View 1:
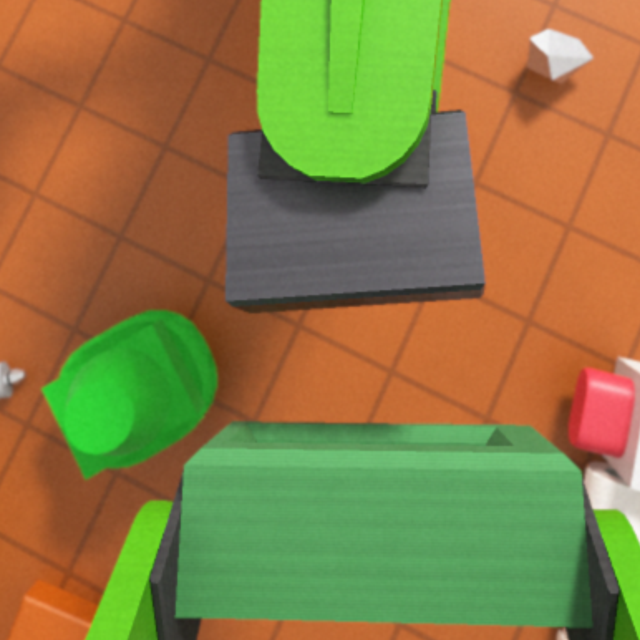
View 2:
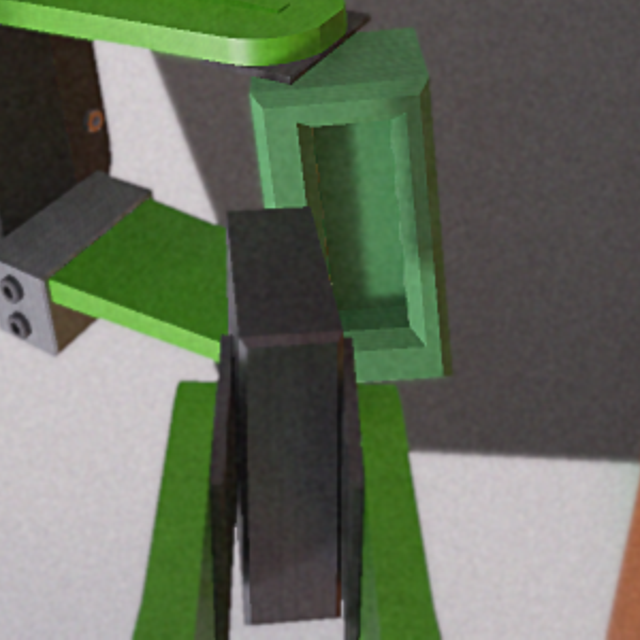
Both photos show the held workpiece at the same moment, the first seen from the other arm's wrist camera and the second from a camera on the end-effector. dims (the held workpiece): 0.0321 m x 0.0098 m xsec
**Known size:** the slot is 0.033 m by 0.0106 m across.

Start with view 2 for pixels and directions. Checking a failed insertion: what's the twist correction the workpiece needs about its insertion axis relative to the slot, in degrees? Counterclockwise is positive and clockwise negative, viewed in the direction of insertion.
6°
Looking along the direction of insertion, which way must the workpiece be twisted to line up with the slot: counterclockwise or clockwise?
counterclockwise
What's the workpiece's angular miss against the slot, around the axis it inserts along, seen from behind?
6 degrees clockwise
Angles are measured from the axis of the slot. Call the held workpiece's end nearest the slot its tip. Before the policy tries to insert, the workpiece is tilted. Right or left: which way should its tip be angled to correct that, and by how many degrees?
Right, 7 degrees
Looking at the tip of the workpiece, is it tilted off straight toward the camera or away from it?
Away
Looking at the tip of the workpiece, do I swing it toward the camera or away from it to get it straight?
Toward
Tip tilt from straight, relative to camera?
4° away from the camera.
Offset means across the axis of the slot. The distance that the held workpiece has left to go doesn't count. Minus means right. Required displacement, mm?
-12.5 mm
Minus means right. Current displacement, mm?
12.5 mm
